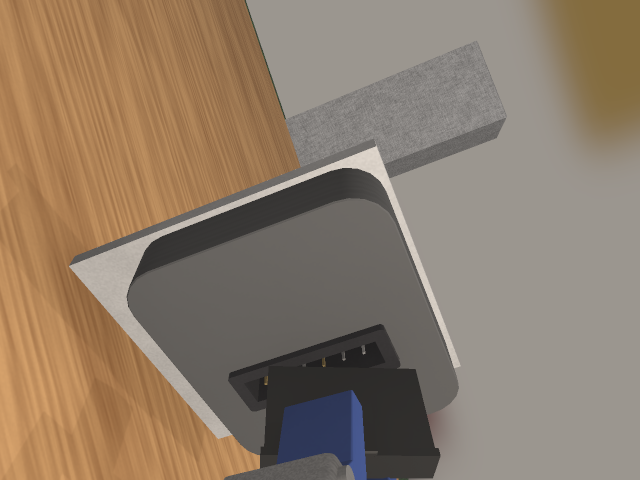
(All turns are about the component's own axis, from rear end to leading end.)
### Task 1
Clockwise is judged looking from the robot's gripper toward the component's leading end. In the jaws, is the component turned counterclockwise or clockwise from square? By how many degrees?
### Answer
27° clockwise
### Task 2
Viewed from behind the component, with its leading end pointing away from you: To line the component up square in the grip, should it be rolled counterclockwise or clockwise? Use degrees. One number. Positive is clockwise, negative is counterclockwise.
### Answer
-27
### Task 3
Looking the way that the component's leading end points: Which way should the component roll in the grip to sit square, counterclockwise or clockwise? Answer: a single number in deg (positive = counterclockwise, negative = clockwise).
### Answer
27
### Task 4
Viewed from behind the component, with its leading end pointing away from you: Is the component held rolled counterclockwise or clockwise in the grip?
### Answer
Clockwise
